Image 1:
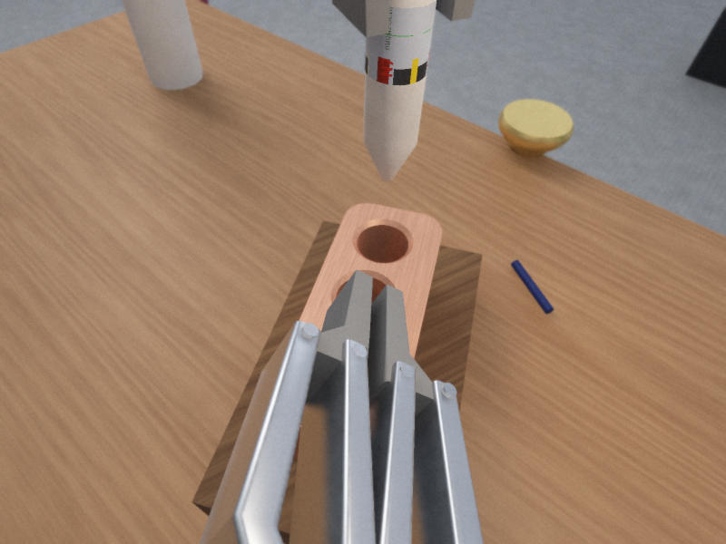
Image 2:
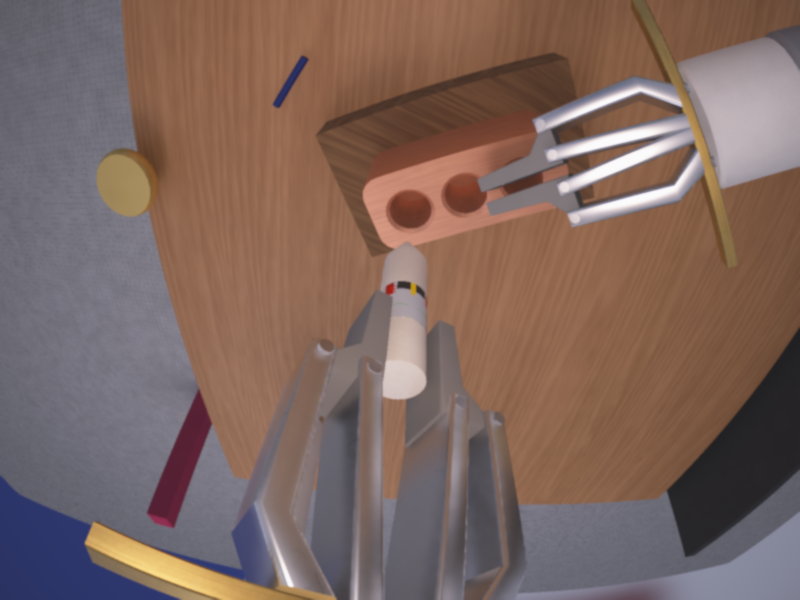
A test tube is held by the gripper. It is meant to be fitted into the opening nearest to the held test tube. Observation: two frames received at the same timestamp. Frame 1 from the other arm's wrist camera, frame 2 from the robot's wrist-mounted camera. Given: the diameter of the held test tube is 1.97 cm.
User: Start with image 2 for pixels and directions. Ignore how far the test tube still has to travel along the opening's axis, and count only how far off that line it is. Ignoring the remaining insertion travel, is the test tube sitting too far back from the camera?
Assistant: Yes.
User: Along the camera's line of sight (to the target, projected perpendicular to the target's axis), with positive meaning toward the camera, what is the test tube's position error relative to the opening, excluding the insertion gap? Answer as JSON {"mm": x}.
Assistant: {"mm": -0.8}
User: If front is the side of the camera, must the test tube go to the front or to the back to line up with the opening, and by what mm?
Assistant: To the front, 0.8 mm.
